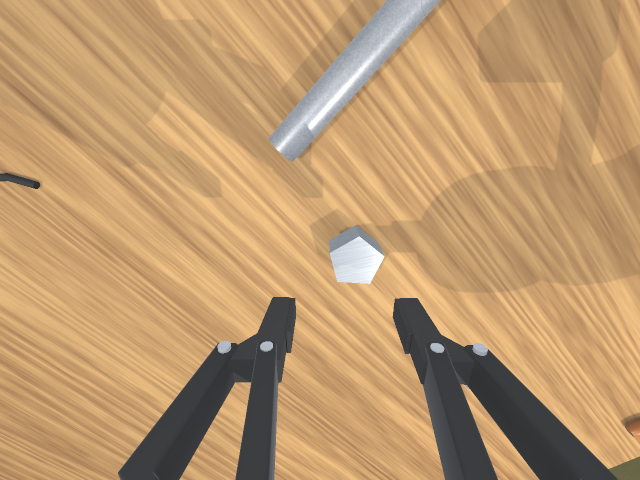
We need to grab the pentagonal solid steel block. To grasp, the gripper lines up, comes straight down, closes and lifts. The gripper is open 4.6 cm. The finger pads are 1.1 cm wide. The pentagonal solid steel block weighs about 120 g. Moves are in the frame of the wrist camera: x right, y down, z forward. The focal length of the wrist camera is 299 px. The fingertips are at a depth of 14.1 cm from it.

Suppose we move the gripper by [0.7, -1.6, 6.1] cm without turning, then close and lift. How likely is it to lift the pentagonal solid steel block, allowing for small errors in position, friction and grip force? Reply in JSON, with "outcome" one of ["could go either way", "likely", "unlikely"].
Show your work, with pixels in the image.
Open fingertips: [312, 262] and [381, 263]
Their height above the table: 0.7 cm
Way in: clear.
The fingers overlap it by 1.3 cm from their tips.
Width at the pads: 2.8 cm
Once gripped, the pads press on it about 20° from head-on.
Weight: about 120 g
Center of mass: [354, 255], 0.7 cm horizontally from the middle of where it's gripped
The pads can hold that.
Answer: {"outcome": "likely"}

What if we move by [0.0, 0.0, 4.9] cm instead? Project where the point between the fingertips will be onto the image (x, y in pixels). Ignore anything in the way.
[338, 289]
